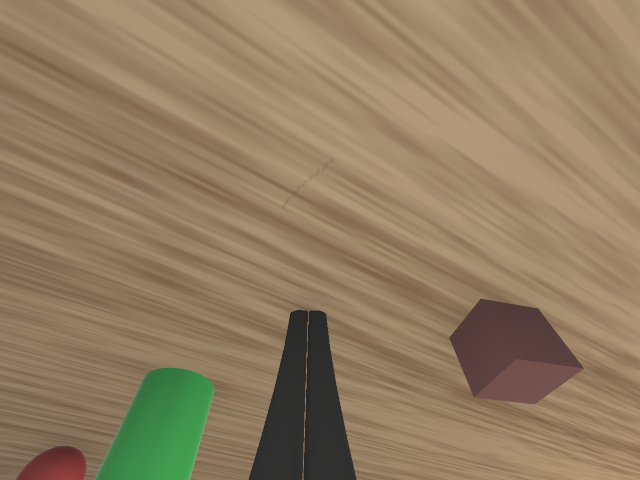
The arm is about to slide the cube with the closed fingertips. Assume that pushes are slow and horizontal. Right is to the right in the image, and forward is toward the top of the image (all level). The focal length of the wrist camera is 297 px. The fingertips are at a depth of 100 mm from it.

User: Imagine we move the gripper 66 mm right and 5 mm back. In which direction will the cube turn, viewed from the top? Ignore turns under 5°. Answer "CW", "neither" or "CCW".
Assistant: CW
